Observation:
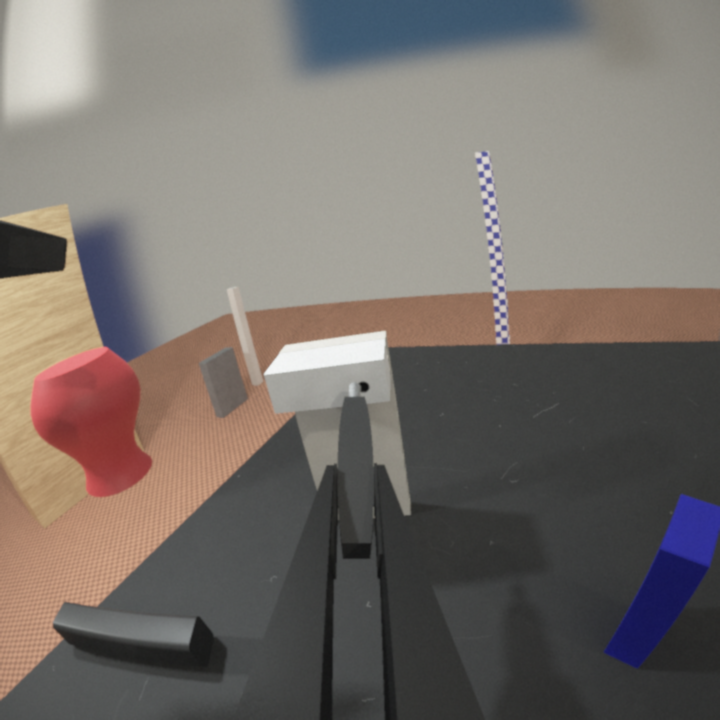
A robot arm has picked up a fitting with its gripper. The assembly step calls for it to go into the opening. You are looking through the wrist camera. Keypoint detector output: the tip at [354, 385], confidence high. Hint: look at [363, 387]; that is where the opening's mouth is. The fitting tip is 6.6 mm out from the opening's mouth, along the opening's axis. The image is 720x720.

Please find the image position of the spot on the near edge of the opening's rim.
[364, 381]
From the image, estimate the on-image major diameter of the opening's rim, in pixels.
12 px
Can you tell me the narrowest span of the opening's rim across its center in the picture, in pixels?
11 px
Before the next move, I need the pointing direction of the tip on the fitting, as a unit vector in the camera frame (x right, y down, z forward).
[-0.01, -0.52, 0.86]
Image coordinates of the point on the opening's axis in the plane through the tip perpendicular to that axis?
[362, 393]
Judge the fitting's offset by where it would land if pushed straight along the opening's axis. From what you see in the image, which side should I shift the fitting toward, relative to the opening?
The right
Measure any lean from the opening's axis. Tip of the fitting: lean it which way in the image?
Right
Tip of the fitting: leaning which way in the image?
Left
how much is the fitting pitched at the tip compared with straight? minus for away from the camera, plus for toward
+9°
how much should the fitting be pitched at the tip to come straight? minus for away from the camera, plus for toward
-9°
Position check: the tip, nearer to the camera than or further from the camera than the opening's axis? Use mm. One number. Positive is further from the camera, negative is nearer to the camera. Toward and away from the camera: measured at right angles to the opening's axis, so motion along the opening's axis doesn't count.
-3.3
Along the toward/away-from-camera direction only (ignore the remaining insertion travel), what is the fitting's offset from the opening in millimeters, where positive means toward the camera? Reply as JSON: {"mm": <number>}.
{"mm": 3.3}
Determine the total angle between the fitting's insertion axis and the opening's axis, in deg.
11 degrees
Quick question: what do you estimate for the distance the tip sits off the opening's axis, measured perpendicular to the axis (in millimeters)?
5.3 mm
